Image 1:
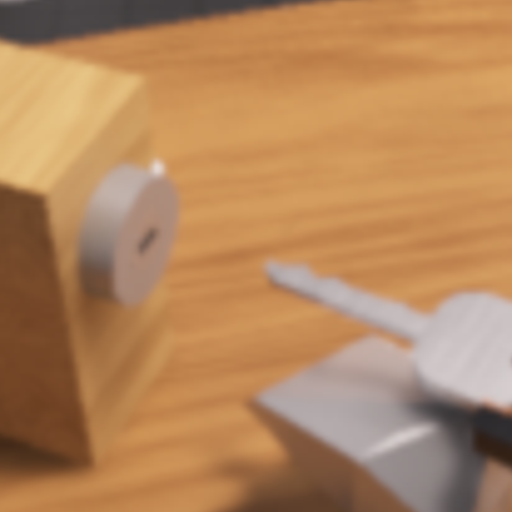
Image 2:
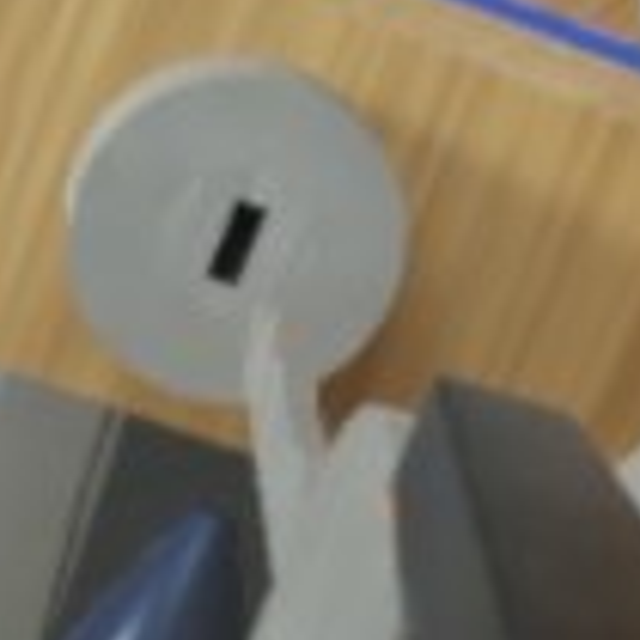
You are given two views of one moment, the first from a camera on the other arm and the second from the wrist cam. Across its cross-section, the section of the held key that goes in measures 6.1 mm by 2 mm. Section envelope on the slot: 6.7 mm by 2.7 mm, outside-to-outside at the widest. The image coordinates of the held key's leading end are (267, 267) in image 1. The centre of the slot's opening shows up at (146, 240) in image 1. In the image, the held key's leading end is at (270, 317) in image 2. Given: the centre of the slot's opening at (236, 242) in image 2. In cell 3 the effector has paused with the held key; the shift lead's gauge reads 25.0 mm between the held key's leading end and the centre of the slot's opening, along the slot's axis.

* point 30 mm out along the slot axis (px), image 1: (287, 282)
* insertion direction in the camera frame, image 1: [-0.93, -0.31, 0.22]
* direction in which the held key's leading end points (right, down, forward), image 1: [-0.89, -0.37, 0.26]
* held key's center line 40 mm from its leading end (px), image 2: (325, 618)
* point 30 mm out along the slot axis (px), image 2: (272, 368)
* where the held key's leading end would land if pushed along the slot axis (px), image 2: (240, 219)
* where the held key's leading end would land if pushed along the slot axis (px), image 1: (151, 233)
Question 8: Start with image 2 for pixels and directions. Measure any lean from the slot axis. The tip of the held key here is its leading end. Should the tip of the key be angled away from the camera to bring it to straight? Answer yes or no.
yes
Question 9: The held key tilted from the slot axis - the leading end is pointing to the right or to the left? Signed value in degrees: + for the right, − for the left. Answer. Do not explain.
2
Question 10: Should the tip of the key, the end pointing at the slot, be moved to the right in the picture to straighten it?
No
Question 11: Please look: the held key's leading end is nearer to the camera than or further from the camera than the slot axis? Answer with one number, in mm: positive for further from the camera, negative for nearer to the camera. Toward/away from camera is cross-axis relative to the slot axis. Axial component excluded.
-1.7
